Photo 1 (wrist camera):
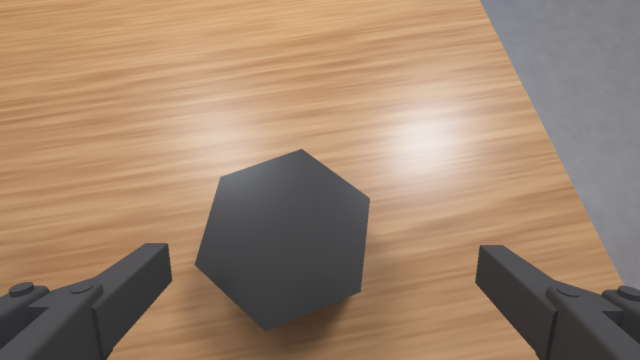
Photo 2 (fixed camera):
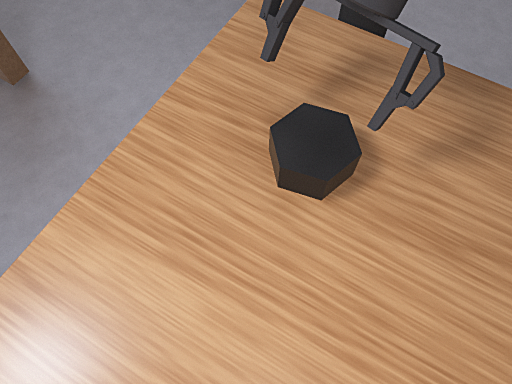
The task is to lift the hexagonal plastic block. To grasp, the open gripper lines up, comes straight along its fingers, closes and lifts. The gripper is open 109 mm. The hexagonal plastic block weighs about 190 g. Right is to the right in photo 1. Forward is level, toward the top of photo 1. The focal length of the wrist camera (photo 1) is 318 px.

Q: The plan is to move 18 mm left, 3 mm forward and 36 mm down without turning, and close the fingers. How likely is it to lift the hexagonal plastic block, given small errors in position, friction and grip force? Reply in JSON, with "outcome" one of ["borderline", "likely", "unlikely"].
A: {"outcome": "borderline"}

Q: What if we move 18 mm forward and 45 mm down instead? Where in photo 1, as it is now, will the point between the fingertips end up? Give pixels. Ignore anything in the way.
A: (322, 238)

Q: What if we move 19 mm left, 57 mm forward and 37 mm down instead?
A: (287, 163)

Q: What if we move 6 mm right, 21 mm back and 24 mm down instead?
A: (337, 326)

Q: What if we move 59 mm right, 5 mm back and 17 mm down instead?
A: (469, 282)

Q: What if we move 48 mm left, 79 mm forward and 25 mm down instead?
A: (231, 114)

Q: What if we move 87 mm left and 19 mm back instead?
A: (62, 322)

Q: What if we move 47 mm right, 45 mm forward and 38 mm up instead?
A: (482, 90)

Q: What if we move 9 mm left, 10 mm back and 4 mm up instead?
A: (297, 292)
